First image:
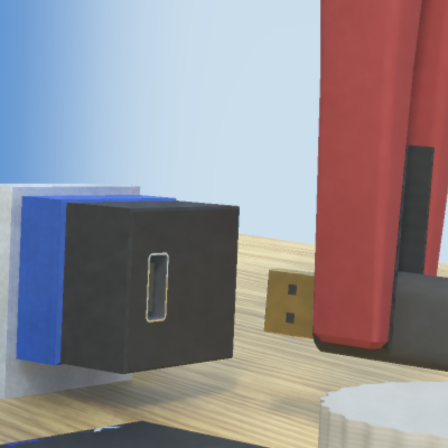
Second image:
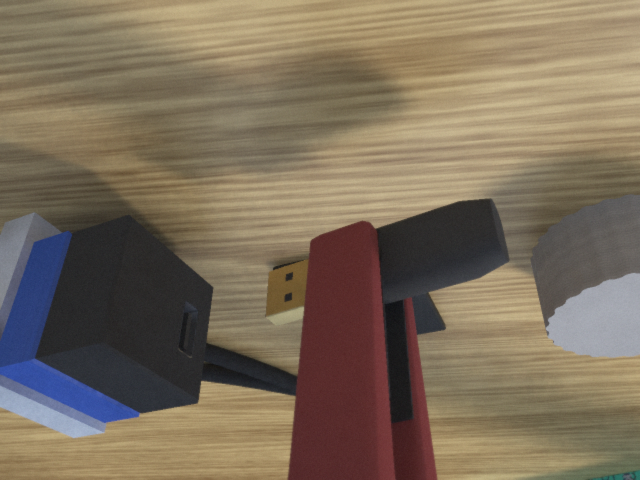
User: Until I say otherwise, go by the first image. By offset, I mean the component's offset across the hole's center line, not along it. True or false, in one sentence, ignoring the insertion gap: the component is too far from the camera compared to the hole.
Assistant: True, it is too far from the camera.
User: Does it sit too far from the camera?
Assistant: Yes.
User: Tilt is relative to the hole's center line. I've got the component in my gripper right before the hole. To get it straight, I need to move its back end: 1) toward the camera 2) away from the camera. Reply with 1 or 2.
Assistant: 1
